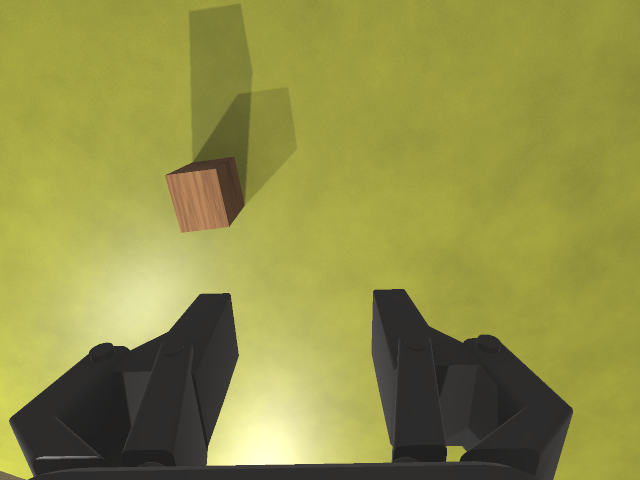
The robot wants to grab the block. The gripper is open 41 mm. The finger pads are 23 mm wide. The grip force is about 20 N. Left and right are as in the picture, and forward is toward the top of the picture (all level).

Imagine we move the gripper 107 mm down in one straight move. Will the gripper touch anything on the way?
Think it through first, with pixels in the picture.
Path of the gripper's tip: [303, 324] to [312, 217]
Height above the table: 137 mm to 30 mm
Nothing is in the way.
Answer: No
